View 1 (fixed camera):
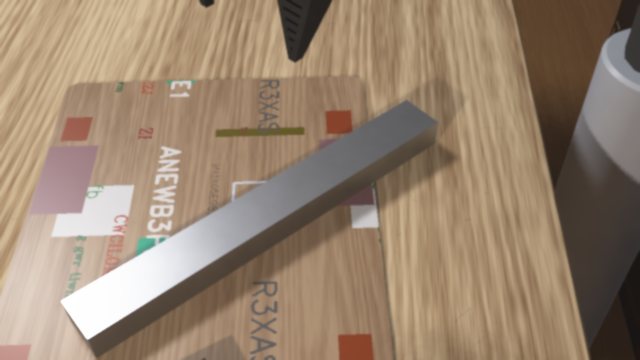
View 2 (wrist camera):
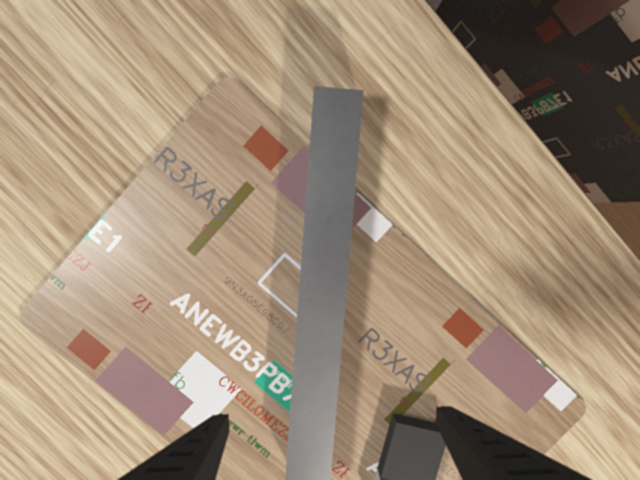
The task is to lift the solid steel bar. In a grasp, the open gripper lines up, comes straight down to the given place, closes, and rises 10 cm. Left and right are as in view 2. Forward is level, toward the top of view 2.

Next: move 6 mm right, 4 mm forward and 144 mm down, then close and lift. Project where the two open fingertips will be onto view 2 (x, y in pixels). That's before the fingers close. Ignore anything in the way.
(285, 292) and (372, 289)

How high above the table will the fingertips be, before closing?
6 mm

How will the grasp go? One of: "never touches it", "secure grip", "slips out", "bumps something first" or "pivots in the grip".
secure grip

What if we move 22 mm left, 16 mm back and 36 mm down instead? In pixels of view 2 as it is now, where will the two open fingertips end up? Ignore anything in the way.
(195, 405) and (348, 400)

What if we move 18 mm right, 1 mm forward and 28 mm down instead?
(294, 373) and (456, 367)
